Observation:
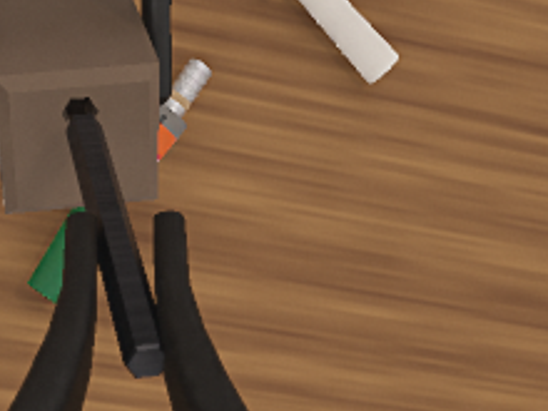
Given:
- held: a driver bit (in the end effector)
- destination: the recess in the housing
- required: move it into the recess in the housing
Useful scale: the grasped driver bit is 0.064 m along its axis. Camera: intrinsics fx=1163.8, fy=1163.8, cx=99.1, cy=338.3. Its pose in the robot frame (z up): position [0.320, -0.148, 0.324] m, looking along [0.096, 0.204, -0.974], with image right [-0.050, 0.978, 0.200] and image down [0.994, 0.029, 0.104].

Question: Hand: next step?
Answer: It's lined up and straight, so push it straight in.
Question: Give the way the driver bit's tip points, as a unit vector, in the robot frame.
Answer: [-0.54, 0.00, -0.84]
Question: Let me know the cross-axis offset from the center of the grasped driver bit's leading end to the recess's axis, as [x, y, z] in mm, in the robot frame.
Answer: [-0.1, 0.1, 0.0]
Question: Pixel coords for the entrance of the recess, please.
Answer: (79, 112)
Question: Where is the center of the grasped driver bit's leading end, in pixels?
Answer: (83, 127)
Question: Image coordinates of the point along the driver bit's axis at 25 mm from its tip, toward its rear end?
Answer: (104, 204)
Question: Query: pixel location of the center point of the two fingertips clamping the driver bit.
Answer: (125, 231)
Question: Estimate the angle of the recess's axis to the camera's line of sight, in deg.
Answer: 29°
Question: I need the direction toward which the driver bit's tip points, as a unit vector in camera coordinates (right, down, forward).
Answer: [-0.14, -0.62, 0.77]
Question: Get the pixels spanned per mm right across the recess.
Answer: 5.6
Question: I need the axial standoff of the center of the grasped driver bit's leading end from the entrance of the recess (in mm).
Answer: 5.3 mm
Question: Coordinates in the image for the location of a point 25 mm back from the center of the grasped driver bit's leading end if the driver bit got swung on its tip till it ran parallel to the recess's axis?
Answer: (104, 203)
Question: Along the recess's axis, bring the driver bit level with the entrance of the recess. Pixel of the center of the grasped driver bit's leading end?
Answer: (79, 113)
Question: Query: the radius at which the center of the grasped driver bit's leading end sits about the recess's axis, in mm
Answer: 0.1 mm
